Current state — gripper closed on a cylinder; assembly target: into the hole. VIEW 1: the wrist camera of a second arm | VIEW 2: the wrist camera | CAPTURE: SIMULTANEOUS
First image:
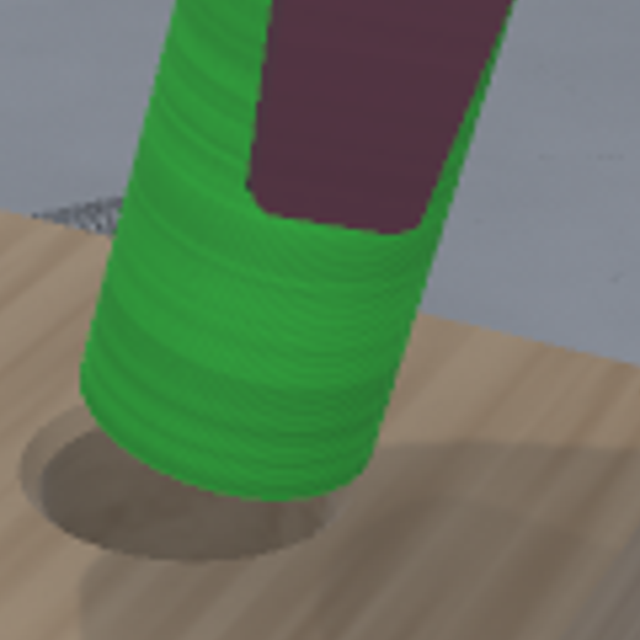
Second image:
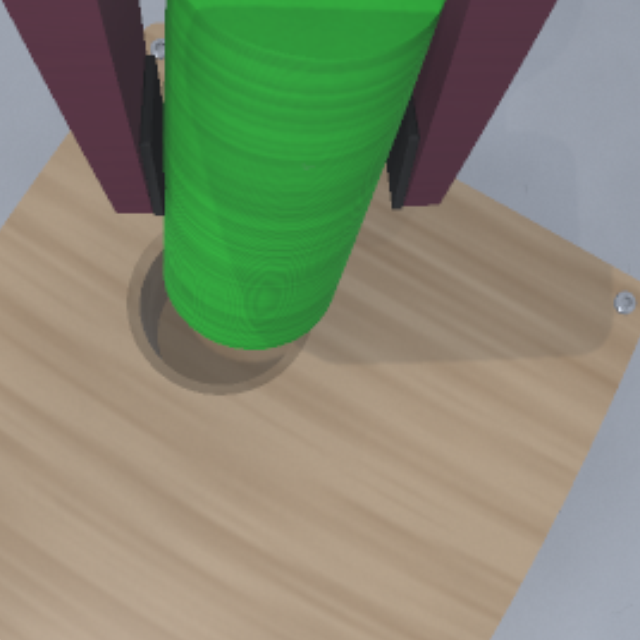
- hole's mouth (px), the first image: (188, 469)
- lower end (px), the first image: (227, 404)
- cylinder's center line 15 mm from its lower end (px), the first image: (265, 271)
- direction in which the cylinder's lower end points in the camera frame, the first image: [-0.22, 0.89, 0.41]
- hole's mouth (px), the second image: (220, 301)
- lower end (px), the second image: (250, 268)
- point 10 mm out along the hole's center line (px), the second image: (217, 287)
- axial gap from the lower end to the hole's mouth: 10 mm
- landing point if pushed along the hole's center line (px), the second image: (251, 283)
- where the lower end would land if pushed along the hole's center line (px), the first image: (225, 497)

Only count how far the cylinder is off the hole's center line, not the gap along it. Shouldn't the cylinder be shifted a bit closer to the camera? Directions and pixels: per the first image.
No

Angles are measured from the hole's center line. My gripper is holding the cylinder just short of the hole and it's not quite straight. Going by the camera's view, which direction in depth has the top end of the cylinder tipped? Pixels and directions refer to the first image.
Toward the camera

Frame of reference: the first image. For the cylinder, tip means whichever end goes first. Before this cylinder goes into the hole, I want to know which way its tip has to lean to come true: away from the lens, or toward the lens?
Toward the lens

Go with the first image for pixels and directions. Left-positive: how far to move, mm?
4 mm

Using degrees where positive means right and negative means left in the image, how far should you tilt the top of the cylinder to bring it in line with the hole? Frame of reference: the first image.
-13°

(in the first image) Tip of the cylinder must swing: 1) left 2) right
2
